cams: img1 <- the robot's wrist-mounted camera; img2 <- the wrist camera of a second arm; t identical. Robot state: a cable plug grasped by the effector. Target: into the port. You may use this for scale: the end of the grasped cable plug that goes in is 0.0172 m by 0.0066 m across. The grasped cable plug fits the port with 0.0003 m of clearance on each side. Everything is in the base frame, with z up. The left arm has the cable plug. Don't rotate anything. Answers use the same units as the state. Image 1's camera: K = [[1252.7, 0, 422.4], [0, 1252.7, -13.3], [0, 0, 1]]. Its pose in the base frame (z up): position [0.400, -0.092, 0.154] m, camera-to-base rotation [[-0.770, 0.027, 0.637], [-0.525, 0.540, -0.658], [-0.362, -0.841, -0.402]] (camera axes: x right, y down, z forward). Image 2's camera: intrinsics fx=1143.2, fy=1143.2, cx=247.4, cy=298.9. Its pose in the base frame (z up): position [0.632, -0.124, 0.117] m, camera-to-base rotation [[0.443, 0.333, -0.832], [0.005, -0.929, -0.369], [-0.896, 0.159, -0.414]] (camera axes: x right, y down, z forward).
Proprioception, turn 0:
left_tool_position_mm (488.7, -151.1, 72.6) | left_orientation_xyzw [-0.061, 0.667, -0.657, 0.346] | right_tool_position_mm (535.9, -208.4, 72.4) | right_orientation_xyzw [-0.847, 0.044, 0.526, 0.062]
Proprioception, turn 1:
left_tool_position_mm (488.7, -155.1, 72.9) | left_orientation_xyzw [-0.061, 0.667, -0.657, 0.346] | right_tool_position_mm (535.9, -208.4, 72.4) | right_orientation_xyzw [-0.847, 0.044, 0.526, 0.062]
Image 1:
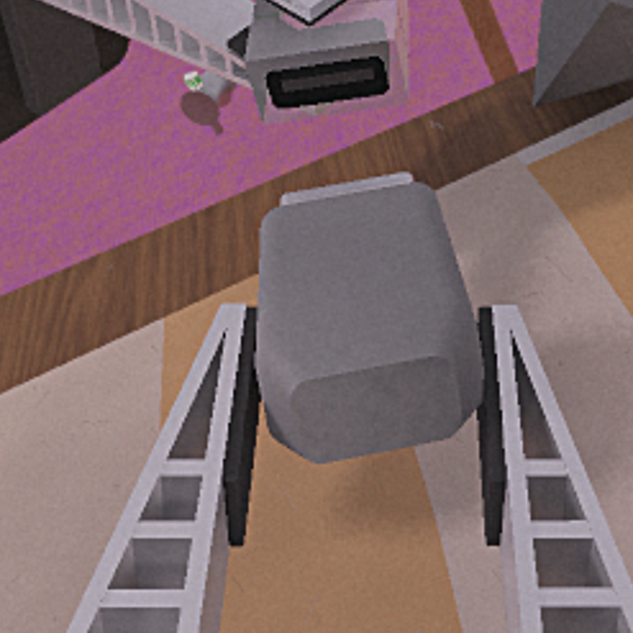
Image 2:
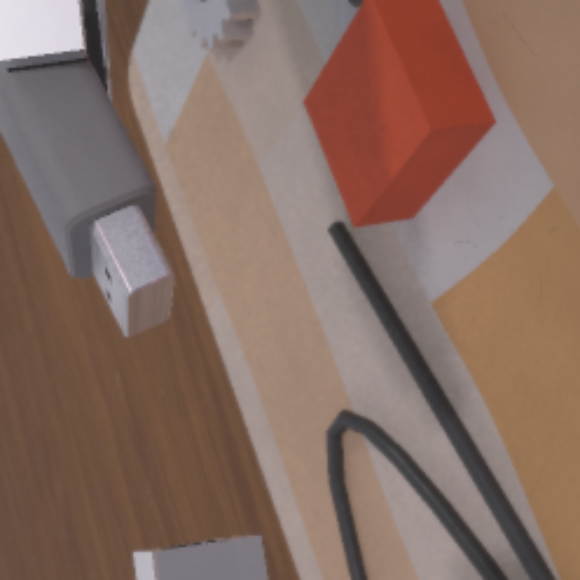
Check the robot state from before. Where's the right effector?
(535.9, -208.4, 72.4)

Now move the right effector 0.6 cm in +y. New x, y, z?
(535.9, -202.4, 72.4)

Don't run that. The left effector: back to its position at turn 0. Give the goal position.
(488.7, -151.1, 72.6)
